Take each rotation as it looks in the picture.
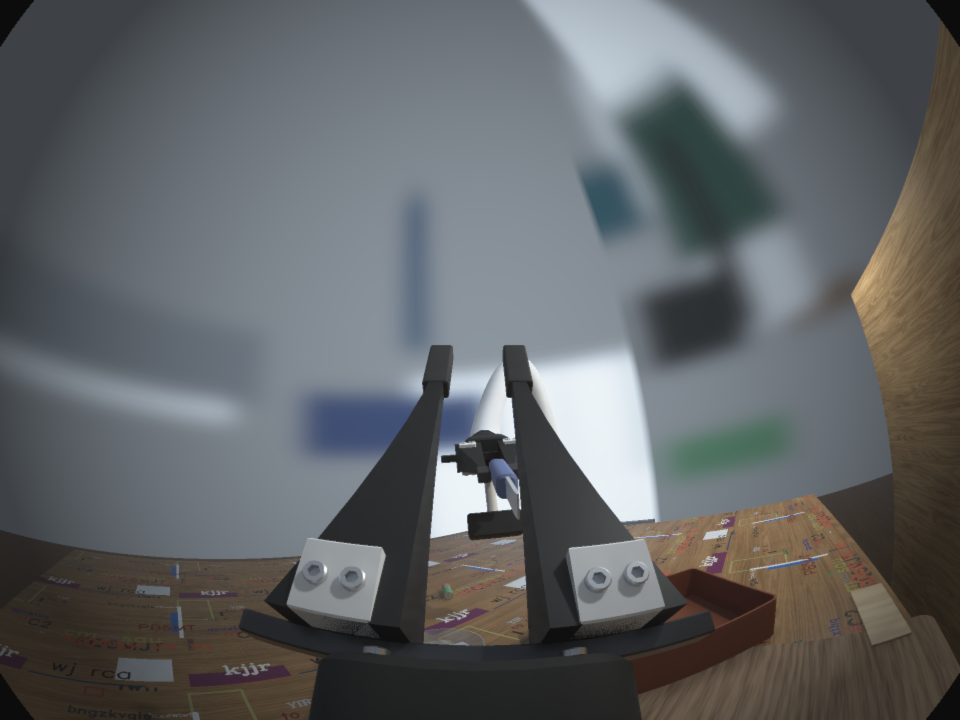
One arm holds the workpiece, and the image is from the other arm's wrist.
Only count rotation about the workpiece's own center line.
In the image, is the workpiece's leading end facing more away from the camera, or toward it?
toward
